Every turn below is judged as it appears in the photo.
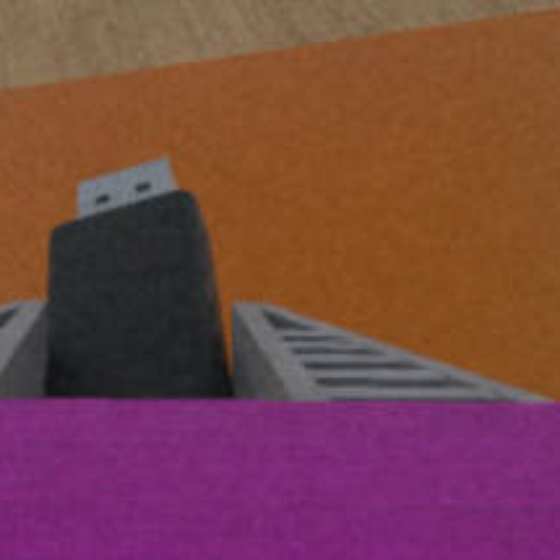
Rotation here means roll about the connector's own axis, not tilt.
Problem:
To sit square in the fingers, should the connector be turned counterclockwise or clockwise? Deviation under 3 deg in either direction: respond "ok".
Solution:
Clockwise
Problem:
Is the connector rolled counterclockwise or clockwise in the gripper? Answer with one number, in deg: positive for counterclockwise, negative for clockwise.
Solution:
+18
